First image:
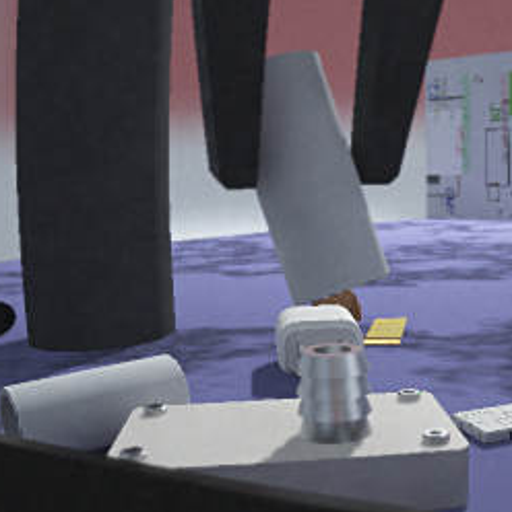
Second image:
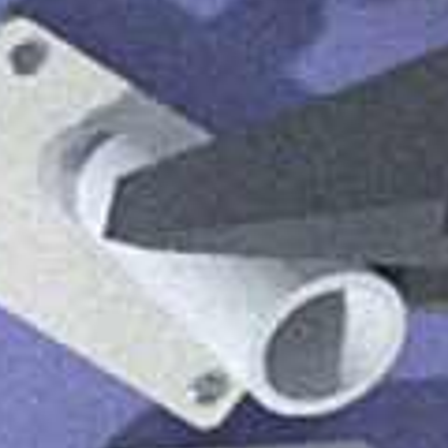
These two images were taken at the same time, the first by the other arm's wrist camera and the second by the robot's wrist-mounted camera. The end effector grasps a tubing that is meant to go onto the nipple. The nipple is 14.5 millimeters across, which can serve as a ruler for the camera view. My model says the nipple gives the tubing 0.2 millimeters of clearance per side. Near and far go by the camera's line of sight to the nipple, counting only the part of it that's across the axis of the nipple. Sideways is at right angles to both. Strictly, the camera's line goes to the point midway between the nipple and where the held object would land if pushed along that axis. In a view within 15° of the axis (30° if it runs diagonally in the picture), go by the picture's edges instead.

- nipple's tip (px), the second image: (116, 188)

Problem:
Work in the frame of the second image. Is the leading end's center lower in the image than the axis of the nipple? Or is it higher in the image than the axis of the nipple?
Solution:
higher

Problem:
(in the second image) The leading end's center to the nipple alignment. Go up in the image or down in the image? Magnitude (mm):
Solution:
down, 2 mm
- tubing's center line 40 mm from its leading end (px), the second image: (310, 332)
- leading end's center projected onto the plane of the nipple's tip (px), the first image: (344, 351)
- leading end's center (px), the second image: (139, 184)
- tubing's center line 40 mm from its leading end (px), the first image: (274, 85)
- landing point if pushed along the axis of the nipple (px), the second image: (112, 169)

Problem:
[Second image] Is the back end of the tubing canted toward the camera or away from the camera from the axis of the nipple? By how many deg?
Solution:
away, 16°
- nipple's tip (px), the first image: (332, 349)

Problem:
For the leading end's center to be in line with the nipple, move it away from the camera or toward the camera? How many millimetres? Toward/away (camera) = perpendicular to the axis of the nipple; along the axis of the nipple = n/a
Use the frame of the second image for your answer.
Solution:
away, 2 mm
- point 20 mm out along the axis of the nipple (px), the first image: (328, 242)
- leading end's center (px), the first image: (342, 290)

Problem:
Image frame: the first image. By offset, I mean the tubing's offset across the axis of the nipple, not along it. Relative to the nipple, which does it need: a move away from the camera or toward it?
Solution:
away

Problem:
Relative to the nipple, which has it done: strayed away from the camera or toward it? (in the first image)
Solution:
toward
